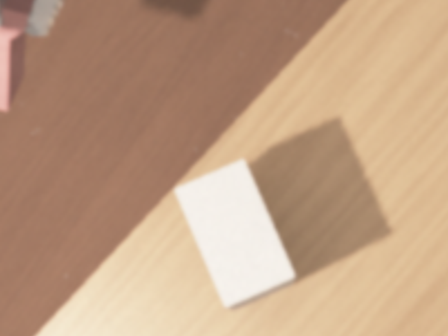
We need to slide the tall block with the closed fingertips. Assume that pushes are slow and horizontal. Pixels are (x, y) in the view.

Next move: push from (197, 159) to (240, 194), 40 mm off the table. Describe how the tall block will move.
It slides, and turns clockwise by about 25° (seen from above).
